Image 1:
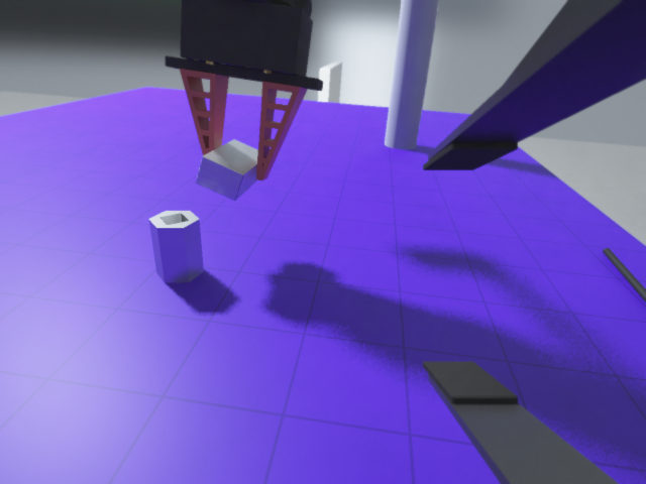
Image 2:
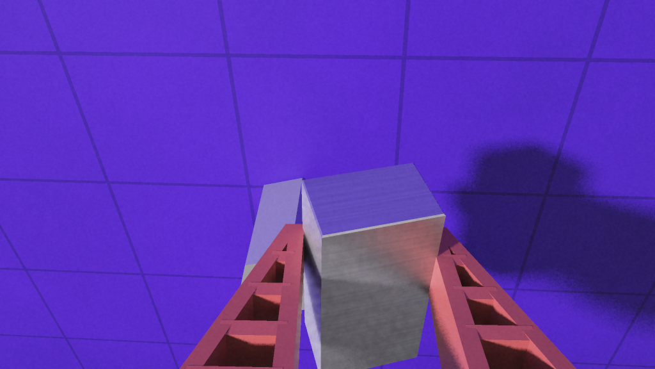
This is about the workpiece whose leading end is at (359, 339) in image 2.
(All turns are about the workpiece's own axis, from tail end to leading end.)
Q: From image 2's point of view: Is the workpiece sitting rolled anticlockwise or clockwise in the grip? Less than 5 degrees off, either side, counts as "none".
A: anticlockwise

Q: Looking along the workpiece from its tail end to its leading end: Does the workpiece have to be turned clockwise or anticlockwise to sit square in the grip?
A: clockwise

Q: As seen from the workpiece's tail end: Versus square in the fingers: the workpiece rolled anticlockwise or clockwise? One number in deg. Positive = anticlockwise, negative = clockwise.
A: +15
